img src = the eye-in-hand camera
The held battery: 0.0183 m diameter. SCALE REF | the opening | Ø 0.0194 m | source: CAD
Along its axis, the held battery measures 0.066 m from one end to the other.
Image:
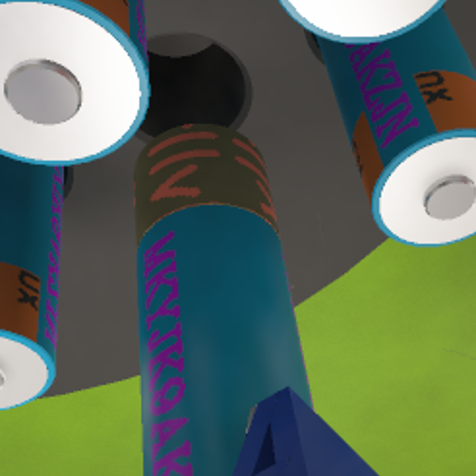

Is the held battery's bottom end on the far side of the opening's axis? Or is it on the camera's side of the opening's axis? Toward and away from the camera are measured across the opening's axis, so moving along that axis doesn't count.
Far side
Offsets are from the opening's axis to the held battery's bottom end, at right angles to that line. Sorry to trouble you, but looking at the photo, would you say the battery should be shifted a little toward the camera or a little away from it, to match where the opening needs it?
toward
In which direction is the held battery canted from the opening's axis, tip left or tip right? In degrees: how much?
0 deg
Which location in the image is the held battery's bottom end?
(201, 175)
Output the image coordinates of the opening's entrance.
(182, 95)
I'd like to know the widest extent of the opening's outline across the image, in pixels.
130 px
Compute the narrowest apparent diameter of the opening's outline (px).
108 px
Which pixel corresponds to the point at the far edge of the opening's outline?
(188, 146)
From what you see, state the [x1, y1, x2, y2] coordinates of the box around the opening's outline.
[116, 38, 246, 146]
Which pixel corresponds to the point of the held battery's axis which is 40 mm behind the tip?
(229, 414)
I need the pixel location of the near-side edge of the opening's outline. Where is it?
(175, 38)
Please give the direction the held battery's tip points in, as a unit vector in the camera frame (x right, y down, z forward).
[-0.21, -0.76, 0.62]
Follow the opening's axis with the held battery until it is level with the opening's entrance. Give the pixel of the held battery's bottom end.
(192, 103)
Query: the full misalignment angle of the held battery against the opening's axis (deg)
1 deg
